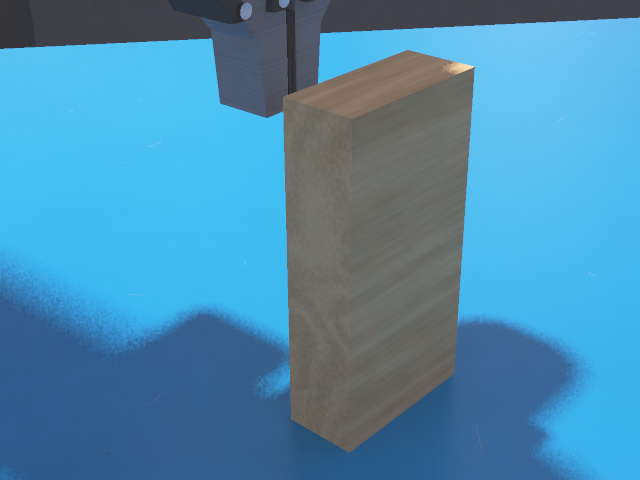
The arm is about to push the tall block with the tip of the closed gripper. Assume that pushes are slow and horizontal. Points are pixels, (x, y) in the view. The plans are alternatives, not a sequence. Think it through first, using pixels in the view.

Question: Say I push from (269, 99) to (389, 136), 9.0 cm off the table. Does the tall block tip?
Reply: Center of mass: (378, 251)
The push is 9.0 cm up, and the edge of the base is 1.2 cm past the center of mass.
Tipping takes table friction over about 0.1, and most tables have more.
Answer: Yes

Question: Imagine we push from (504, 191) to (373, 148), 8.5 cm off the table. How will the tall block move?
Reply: Center of mass: (378, 251)
The push is 8.5 cm up, and the edge of the base is 1.2 cm past the center of mass.
Tipping takes table friction over about 0.1, and most tables have more.
Answer: It starts to tip over.
